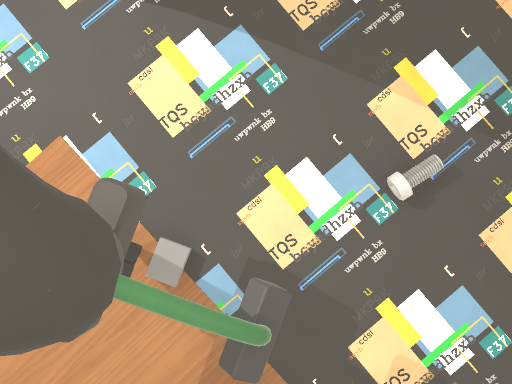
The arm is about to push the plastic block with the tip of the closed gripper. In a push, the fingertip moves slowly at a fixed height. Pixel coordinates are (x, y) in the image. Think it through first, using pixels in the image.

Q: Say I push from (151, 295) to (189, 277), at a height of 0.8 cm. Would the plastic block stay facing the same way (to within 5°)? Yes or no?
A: Center of mass: (168, 261)
Looking along the push, its line passes 2.0 cm right of the center of mass.
Pushing on the right turns it counterclockwise.
Answer: No
